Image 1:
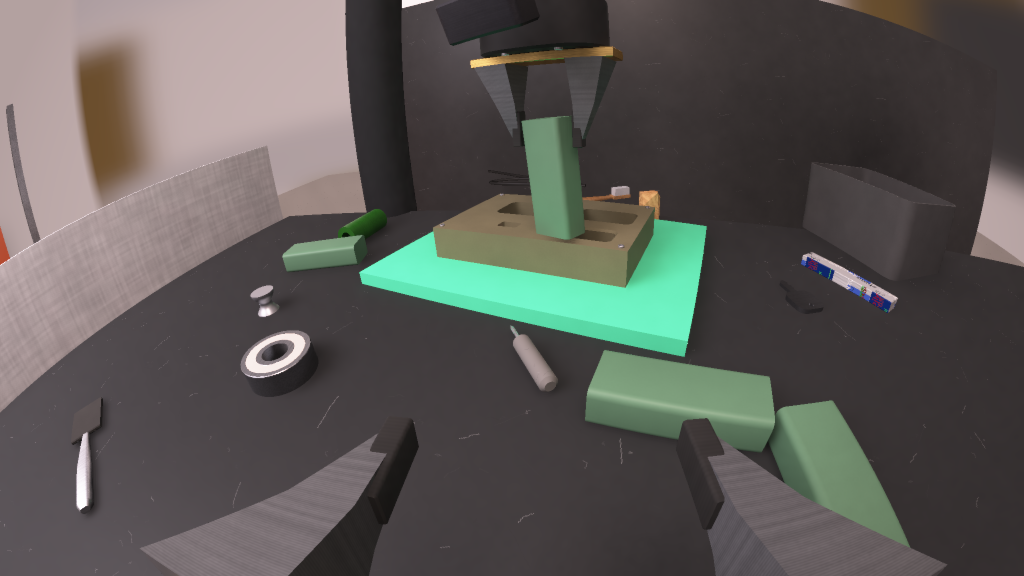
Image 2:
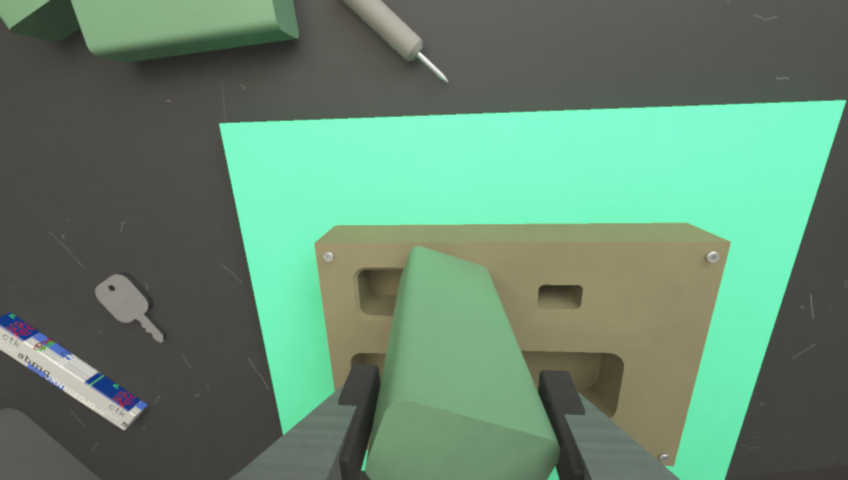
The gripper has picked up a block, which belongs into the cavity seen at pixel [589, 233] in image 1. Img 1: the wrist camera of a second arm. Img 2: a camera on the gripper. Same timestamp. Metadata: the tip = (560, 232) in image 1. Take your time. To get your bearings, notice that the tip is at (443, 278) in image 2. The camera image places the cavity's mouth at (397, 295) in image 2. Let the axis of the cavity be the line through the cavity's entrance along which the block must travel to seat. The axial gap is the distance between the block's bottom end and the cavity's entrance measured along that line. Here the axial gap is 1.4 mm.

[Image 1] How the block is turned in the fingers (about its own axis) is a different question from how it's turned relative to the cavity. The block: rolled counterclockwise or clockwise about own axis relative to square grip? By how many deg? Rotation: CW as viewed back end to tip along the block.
20° clockwise

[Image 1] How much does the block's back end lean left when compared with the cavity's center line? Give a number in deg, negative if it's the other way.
+4

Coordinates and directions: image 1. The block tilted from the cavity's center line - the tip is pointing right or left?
Right

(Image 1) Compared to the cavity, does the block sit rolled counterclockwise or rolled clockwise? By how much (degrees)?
20° clockwise

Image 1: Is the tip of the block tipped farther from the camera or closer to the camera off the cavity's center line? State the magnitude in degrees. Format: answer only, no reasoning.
1° closer

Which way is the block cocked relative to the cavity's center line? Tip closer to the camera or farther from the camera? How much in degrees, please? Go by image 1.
1° closer
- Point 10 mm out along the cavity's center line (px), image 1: (589, 219)
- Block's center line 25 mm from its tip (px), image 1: (556, 196)
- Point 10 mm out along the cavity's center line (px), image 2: (393, 307)
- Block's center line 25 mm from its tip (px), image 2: (447, 311)
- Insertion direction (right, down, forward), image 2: [0.09, -0.32, 0.94]
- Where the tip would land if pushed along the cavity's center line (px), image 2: (443, 277)
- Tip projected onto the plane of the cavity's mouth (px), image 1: (560, 234)
